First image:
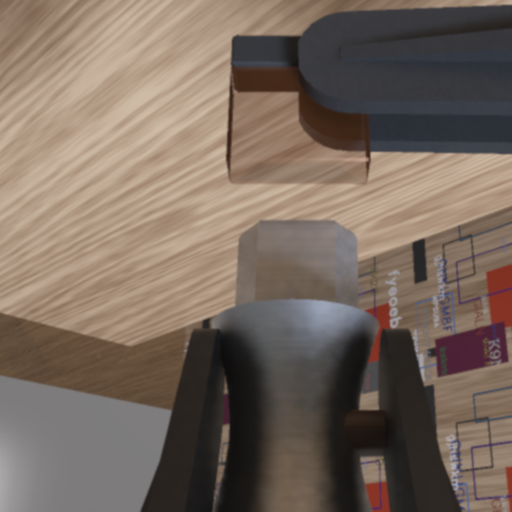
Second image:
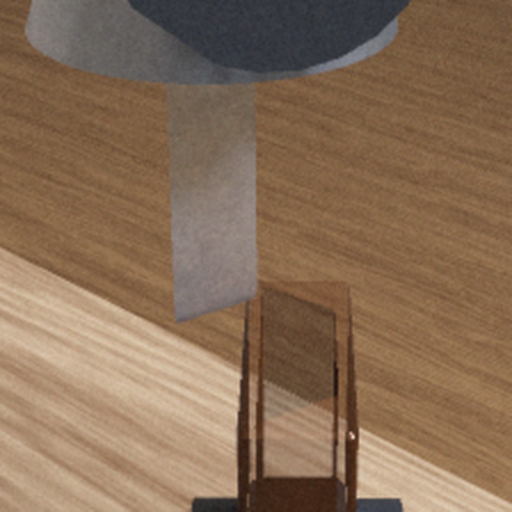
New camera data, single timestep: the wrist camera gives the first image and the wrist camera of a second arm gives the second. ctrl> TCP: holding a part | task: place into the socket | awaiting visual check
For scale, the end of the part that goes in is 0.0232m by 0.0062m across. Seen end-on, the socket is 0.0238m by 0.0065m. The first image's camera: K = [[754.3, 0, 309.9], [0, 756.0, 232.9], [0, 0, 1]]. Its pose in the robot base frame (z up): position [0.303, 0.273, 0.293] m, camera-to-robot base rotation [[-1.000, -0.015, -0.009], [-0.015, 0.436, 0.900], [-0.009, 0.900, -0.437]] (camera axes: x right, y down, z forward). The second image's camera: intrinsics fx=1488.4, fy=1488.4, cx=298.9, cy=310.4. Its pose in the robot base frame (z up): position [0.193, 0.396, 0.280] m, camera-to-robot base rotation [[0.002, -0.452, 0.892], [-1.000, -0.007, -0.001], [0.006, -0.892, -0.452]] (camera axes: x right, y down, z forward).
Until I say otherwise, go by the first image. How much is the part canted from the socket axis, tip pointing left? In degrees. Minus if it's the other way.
-1

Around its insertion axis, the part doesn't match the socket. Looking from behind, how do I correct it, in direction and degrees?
Clockwise by 2°

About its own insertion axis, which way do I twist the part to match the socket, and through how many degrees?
Clockwise, through 2 degrees.

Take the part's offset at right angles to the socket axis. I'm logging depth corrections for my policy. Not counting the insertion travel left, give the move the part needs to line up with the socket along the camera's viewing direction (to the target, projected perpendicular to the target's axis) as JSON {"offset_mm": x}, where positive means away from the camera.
{"offset_mm": -6.6}

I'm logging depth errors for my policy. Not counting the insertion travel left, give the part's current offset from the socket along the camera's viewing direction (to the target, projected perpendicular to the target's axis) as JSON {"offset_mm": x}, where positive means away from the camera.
{"offset_mm": 6.6}
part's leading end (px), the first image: (297, 226)
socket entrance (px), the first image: (298, 172)
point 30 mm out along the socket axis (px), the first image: (298, 324)
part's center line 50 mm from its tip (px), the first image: (292, 502)
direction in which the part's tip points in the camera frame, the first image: [0.01, -0.90, 0.44]
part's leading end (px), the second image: (218, 261)
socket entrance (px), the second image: (298, 349)
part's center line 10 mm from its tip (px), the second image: (215, 146)
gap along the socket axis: 8.1 mm
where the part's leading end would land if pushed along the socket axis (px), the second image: (219, 347)
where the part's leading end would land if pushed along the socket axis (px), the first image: (297, 189)
